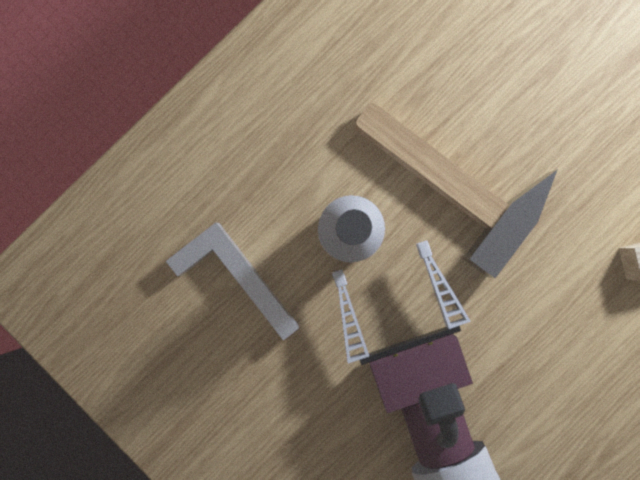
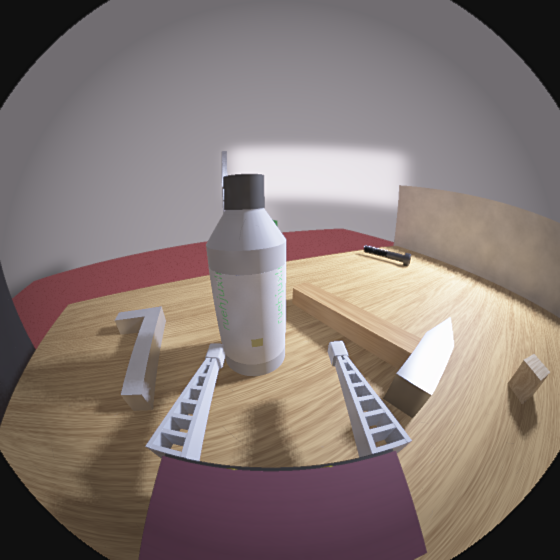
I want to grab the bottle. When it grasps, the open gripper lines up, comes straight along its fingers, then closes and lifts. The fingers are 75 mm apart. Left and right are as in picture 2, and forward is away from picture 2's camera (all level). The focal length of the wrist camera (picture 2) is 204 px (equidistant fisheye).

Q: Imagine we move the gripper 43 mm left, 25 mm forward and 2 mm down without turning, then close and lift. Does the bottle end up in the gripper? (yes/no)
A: no
